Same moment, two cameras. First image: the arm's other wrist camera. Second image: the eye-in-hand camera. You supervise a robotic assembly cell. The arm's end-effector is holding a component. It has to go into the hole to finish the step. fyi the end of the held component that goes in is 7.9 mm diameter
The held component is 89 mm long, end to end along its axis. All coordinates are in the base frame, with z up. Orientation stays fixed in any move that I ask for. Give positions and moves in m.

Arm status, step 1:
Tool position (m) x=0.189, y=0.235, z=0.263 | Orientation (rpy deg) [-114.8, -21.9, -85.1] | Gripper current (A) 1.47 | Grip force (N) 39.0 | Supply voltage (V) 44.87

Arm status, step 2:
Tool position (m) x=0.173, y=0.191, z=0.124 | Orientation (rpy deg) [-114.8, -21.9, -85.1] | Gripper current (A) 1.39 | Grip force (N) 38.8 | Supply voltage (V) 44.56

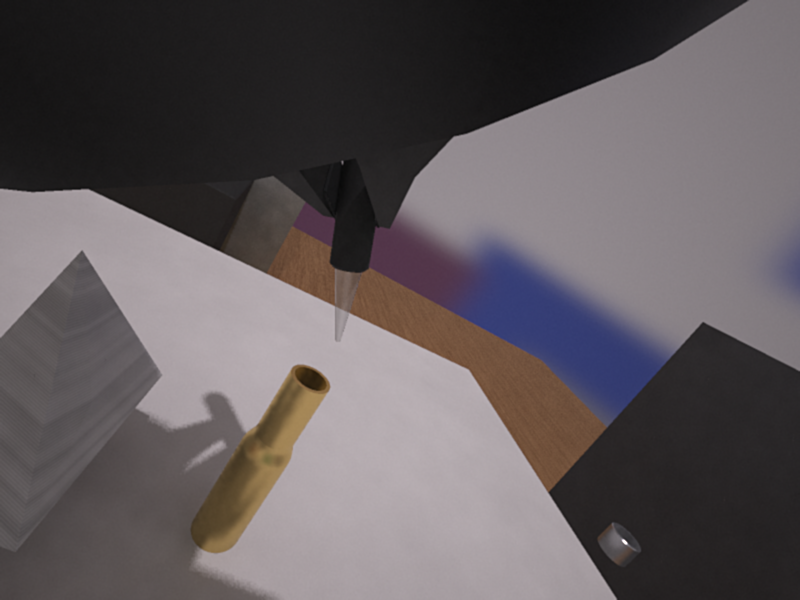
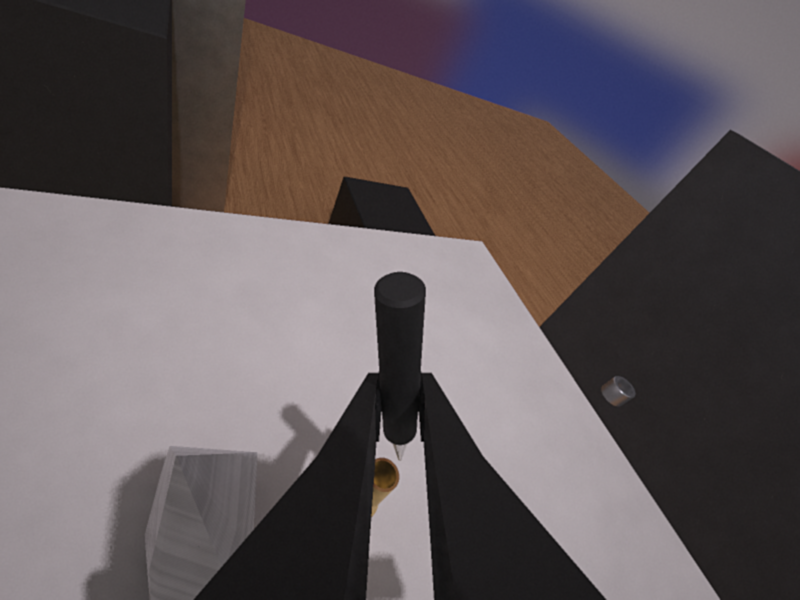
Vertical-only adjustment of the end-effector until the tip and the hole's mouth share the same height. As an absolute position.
x=0.173, y=0.191, z=0.109

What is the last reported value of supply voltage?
44.56 V

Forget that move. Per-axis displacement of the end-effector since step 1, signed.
x=-0.016, y=-0.044, z=-0.139

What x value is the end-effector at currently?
0.173 m
